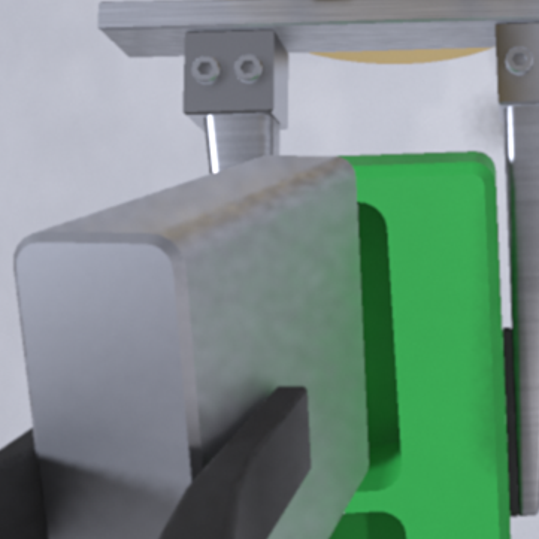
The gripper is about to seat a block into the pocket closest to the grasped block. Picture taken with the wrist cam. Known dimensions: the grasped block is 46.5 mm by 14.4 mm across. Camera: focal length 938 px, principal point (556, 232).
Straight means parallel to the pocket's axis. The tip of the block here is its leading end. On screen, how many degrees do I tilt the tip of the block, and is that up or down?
2°, down

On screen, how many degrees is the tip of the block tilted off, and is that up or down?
2°, up

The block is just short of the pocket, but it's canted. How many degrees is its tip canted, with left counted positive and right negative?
-7°

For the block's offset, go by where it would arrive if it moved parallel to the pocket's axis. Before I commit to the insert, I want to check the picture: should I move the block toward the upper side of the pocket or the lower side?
Move it toward the lower side in the picture.

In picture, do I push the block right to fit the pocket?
No

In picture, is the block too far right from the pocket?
Yes

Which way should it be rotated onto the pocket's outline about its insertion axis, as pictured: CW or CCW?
CCW

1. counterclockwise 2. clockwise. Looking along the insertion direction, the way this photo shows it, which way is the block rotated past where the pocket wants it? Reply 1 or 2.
2

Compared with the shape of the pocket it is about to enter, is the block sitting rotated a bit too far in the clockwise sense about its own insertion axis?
Yes
